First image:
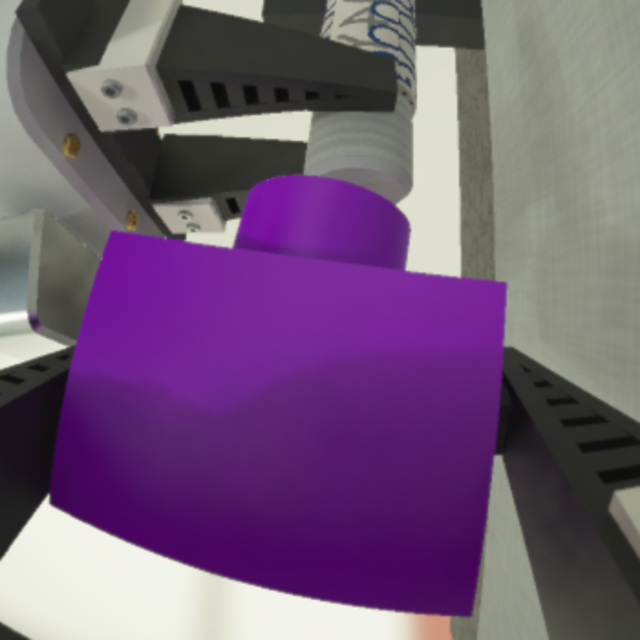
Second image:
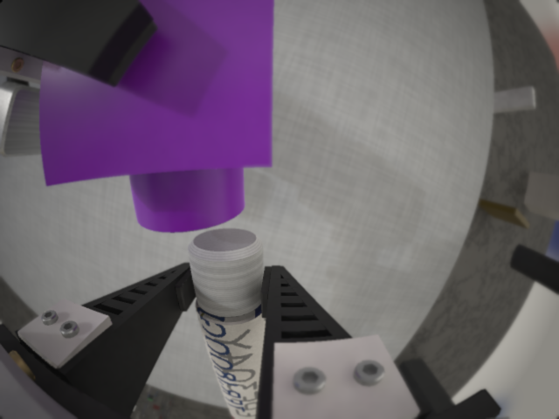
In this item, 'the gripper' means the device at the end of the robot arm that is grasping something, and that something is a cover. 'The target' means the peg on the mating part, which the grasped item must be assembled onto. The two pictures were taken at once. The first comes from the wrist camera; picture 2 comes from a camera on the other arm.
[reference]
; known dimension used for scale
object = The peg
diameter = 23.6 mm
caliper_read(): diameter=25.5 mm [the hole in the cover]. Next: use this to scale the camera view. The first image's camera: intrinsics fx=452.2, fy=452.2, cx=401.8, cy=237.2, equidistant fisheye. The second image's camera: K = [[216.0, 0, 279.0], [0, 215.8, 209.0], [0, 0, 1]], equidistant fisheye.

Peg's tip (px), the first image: (357, 192)
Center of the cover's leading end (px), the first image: (327, 219)
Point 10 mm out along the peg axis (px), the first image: (355, 236)
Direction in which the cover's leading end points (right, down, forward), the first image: [0.12, -0.90, 0.41]
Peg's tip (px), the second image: (224, 238)
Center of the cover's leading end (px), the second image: (190, 208)
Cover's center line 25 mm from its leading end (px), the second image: (183, 116)
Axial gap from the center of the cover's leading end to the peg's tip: 10 mm
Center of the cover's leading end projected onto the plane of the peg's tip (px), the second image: (194, 243)
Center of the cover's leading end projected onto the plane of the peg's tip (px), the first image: (332, 170)

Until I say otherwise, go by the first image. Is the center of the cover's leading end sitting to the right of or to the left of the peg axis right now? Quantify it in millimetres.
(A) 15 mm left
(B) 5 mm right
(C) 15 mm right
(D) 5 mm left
D

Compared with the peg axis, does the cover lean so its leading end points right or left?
Right

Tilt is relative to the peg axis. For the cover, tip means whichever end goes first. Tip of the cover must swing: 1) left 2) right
1

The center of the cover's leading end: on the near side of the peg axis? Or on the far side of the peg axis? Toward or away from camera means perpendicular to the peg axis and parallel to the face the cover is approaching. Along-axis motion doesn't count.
Near side

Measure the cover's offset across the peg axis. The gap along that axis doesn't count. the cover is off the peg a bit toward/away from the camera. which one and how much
toward, 8 mm

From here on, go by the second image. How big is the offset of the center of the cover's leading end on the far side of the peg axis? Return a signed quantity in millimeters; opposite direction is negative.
-2

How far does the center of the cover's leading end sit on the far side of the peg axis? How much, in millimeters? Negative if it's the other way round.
-2
